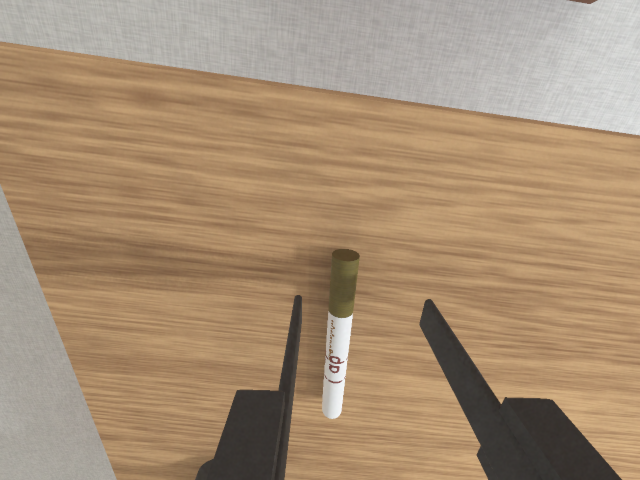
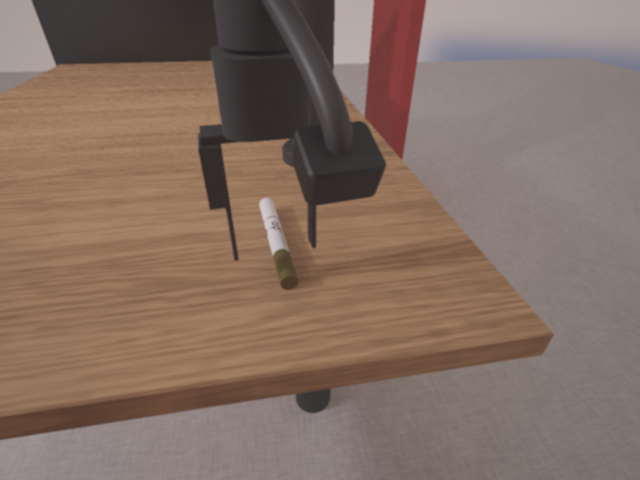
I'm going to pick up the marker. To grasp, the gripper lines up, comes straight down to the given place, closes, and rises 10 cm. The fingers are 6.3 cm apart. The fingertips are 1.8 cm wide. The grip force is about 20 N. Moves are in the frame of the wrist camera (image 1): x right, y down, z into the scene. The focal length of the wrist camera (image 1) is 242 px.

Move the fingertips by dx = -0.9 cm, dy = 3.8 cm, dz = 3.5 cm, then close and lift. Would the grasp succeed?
No
